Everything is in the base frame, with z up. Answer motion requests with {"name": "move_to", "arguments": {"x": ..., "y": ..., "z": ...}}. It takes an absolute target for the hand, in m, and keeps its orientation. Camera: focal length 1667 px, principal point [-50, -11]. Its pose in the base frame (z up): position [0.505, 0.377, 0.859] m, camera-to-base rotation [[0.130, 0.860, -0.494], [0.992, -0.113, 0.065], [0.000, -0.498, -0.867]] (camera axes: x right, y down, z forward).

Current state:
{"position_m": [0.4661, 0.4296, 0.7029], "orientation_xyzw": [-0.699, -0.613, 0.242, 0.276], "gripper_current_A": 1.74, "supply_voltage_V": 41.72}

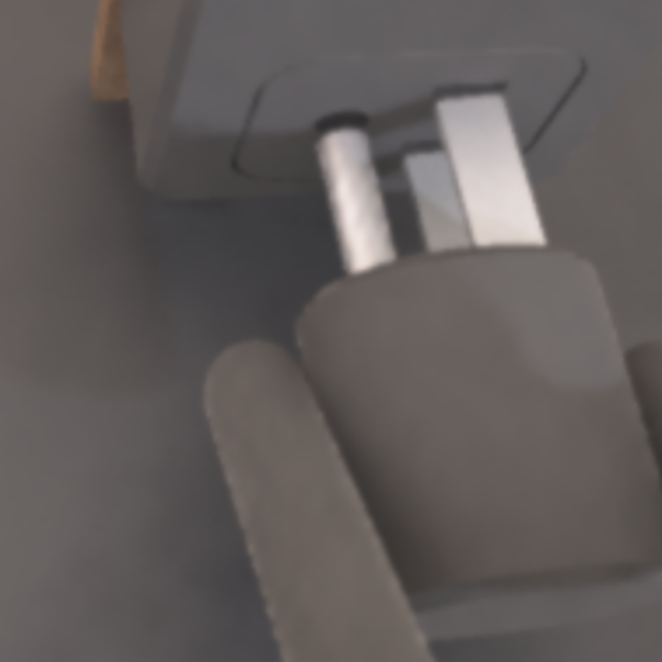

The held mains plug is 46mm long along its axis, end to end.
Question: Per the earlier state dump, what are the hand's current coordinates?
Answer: [0.4661, 0.4296, 0.7029]
